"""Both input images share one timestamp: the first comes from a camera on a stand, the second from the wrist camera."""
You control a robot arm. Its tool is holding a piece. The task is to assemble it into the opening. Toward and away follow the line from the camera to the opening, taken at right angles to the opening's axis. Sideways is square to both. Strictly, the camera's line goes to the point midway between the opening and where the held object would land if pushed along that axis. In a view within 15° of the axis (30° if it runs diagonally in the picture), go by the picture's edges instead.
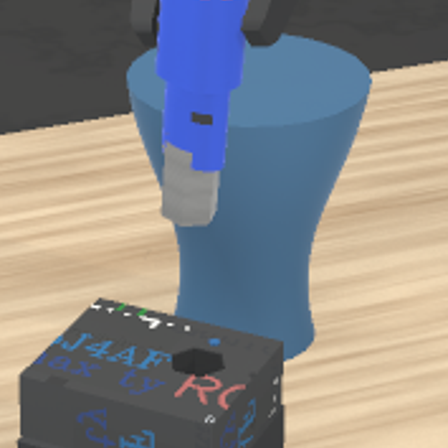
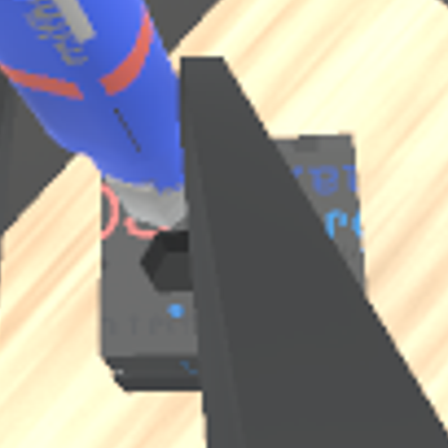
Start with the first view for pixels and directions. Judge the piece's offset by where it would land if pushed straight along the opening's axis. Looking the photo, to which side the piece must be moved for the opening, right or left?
Right
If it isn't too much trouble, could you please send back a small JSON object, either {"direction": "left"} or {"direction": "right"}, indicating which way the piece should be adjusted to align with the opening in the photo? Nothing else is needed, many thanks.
{"direction": "right"}
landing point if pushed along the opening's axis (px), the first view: (187, 360)
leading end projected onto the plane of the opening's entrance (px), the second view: (188, 256)
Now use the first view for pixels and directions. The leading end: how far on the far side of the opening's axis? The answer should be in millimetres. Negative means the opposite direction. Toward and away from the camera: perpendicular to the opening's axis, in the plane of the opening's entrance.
0.3
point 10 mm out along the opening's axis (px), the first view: (198, 313)
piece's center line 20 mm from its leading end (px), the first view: (195, 111)
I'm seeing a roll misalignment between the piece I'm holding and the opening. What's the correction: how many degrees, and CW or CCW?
19.1° CCW
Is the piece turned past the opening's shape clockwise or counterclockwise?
clockwise
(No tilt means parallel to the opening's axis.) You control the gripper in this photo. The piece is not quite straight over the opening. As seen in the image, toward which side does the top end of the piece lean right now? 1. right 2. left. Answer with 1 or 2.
1
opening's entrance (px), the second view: (175, 260)
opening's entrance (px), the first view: (197, 361)
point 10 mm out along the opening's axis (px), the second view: (167, 241)
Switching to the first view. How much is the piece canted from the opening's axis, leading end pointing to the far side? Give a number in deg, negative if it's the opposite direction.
2.6
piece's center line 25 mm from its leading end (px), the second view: (118, 115)
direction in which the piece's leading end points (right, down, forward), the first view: [-0.02, 0.88, 0.48]
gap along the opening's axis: 29.8 mm
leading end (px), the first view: (188, 214)
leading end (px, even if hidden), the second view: (162, 192)
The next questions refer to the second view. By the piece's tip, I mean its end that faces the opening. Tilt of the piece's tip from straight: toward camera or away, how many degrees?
Toward, 2.3°
